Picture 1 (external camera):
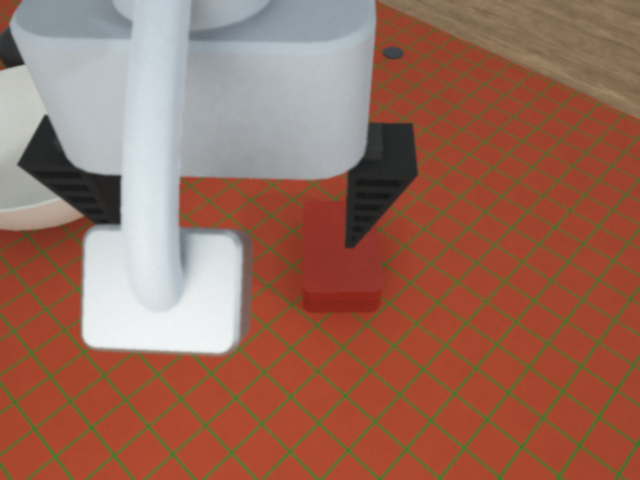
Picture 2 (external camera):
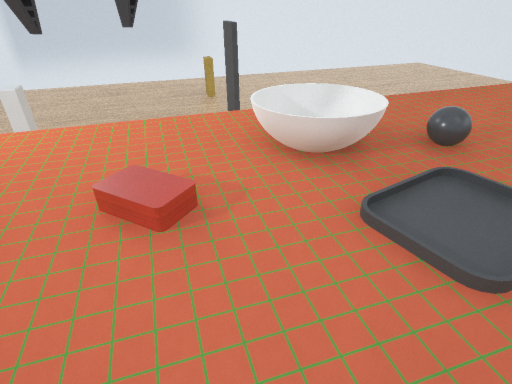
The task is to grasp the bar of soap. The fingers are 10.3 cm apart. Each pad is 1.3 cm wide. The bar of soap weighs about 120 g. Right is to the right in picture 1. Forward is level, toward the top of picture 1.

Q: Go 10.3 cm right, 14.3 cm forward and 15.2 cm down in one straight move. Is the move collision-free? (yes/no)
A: no
